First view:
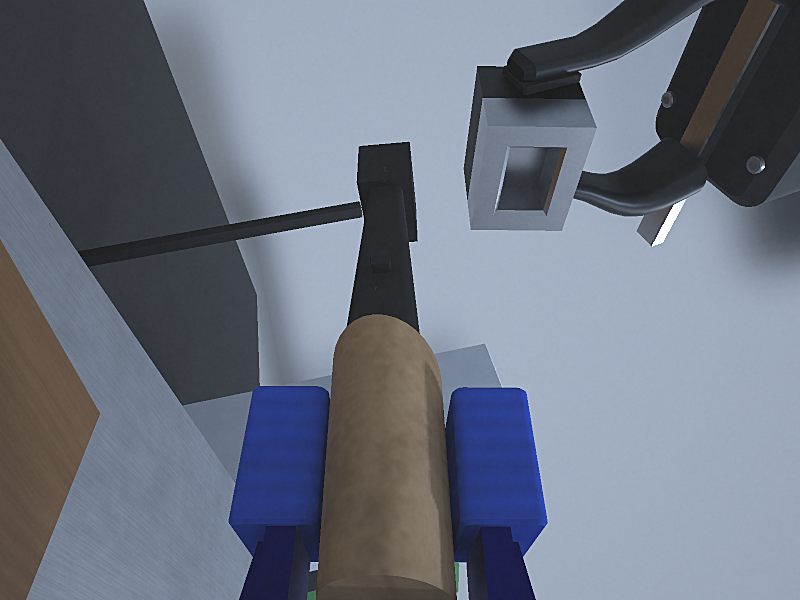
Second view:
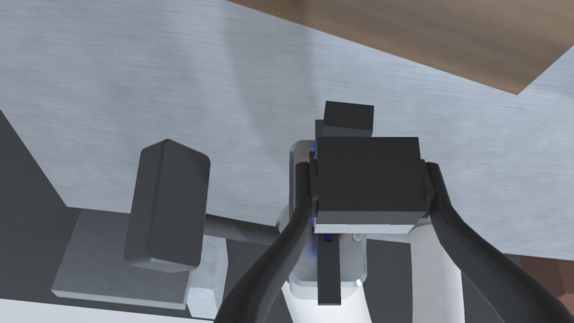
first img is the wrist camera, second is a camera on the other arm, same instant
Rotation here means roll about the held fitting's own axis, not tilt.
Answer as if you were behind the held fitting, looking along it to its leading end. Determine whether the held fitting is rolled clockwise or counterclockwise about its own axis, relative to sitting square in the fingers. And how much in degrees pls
7° counterclockwise
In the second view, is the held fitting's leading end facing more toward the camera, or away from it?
Toward
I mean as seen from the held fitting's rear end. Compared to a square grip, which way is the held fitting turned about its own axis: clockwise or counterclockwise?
Counterclockwise
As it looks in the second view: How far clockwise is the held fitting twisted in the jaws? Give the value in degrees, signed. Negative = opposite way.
7
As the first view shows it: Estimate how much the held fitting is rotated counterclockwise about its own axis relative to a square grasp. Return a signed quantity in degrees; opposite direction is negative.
7
